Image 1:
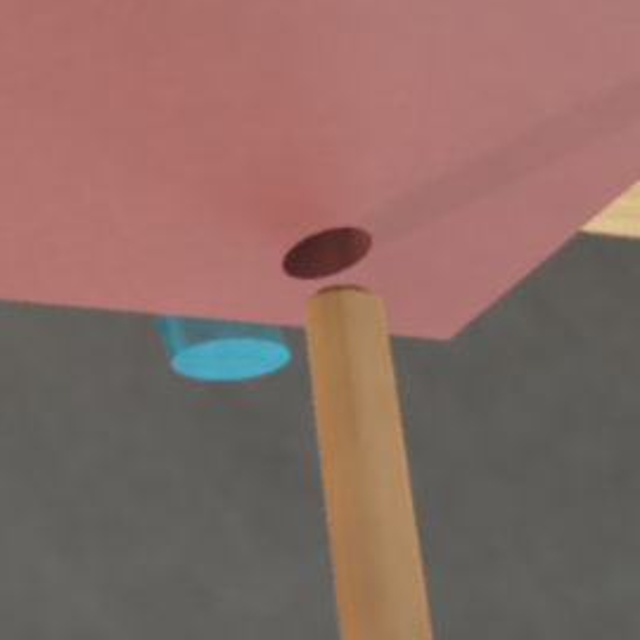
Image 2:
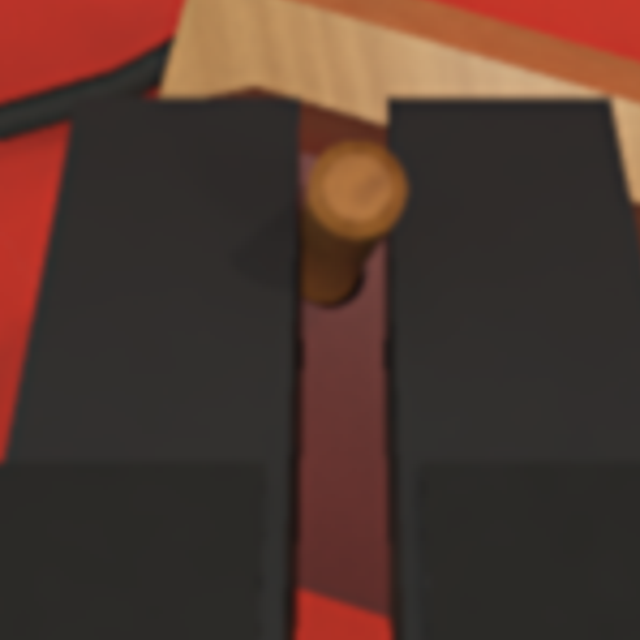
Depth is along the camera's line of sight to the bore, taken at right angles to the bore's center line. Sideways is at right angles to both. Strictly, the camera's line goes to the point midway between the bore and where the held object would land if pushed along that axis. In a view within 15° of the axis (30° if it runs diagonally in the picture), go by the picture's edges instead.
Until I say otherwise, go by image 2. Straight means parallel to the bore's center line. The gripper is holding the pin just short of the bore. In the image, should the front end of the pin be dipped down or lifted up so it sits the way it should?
up
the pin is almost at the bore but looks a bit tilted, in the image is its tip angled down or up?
its tip is angled down.
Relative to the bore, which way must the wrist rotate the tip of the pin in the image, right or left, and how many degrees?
Right, 10 degrees
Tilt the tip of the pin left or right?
Right
